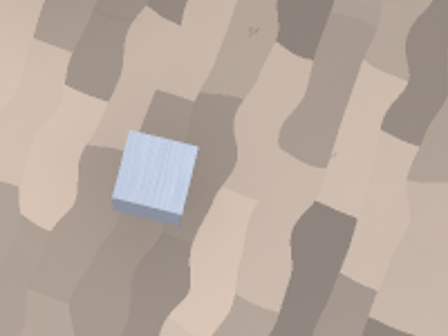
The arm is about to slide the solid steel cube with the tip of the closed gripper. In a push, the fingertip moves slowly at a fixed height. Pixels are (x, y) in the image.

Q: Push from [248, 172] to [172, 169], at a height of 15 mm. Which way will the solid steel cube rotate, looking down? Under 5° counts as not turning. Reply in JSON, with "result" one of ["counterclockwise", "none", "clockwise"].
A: {"result": "counterclockwise"}
